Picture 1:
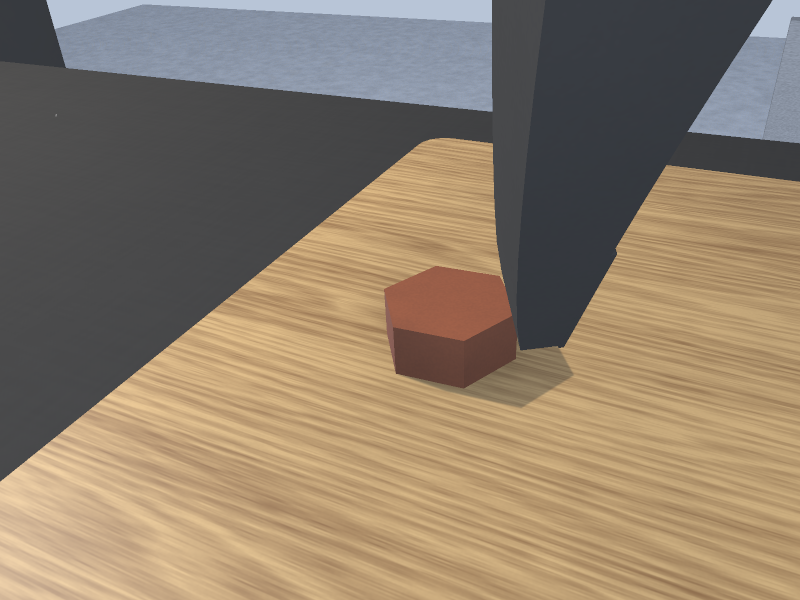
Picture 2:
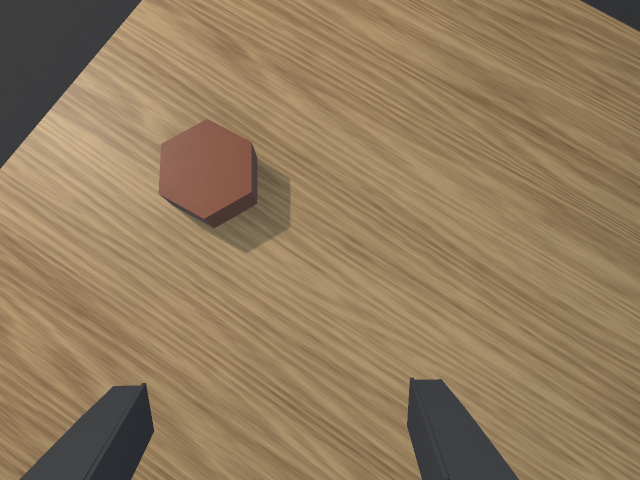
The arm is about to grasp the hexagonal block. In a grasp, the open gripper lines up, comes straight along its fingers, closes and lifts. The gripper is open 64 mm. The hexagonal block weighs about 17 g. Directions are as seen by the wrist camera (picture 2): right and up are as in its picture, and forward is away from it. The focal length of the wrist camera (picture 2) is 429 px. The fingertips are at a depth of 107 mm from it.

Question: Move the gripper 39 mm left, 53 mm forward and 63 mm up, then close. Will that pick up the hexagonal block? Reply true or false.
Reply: false

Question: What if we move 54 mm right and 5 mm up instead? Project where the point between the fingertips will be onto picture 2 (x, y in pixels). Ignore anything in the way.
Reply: (498, 382)

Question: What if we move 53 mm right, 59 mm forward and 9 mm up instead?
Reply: (429, 323)

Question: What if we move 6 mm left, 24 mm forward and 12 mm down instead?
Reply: (267, 414)

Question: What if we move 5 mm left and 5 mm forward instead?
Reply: (261, 396)

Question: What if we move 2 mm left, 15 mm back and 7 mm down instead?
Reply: (264, 463)

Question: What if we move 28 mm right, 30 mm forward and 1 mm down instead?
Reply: (376, 372)

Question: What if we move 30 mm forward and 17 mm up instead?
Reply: (288, 314)
